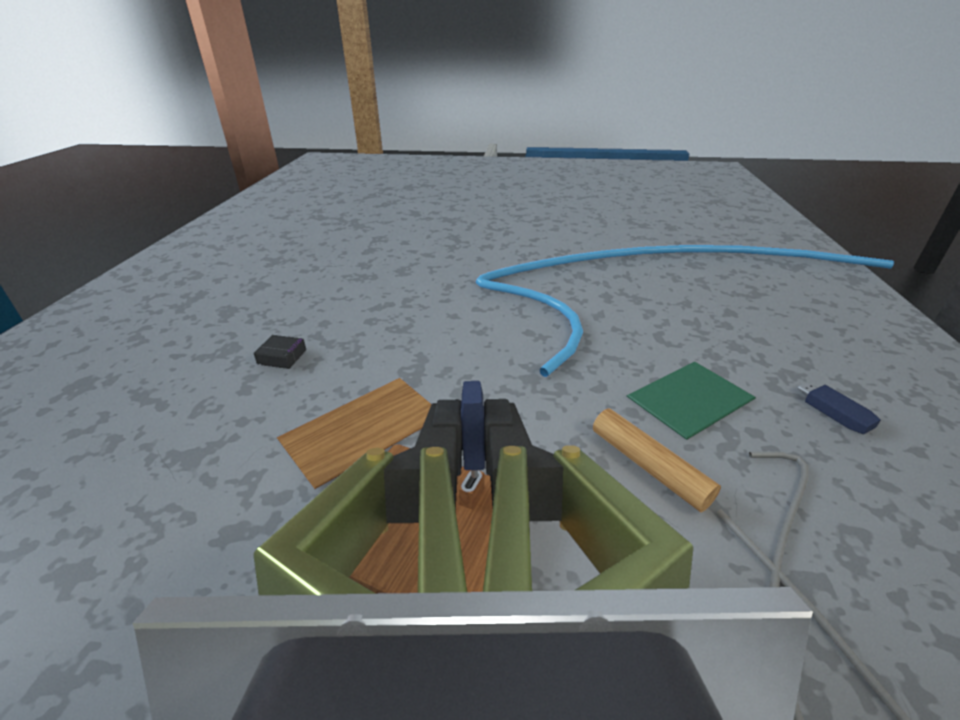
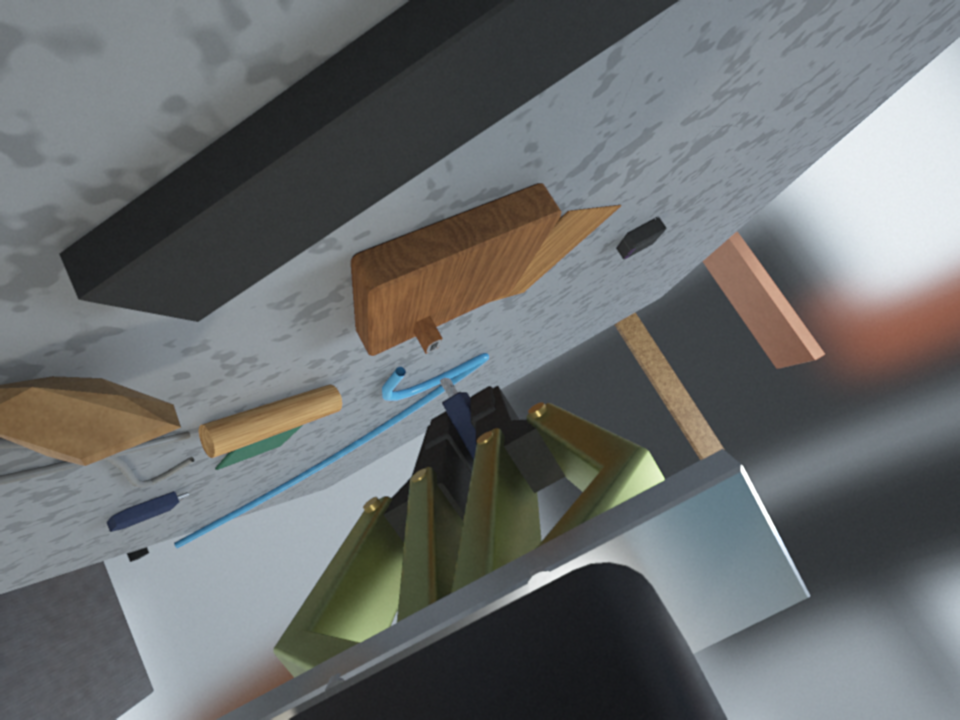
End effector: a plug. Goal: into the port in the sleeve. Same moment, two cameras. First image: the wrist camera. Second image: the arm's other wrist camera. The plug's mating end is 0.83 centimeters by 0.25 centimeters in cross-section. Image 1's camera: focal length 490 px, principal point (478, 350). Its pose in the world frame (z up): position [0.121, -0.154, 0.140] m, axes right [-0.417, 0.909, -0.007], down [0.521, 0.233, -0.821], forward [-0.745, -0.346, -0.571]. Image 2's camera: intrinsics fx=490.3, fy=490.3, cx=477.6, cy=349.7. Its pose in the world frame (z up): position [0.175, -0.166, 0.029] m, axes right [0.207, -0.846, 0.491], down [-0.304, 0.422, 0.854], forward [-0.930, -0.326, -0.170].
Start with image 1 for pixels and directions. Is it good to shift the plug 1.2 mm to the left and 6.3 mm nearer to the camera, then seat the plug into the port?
Not yet. That move goes the wrong way. Roll the plug 26° clockwise, as seen from its rear end. Shift the plug 1.2 mm to the left and 6.3 mm further from the camera. Then slide it straight in.

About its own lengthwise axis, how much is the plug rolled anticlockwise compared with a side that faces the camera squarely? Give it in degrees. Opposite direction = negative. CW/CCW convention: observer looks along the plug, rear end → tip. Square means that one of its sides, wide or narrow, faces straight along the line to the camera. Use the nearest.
-1
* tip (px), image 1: (474, 469)
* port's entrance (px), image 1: (471, 480)
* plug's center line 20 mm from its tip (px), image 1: (473, 429)
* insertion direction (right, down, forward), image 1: [0.01, 0.82, 0.57]
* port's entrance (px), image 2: (433, 346)
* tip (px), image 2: (444, 379)
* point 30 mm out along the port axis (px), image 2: (474, 418)
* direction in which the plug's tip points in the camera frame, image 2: [-0.50, -0.85, 0.17]
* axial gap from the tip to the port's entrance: 13.4 mm
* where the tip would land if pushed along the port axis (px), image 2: (426, 346)
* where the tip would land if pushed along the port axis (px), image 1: (475, 493)
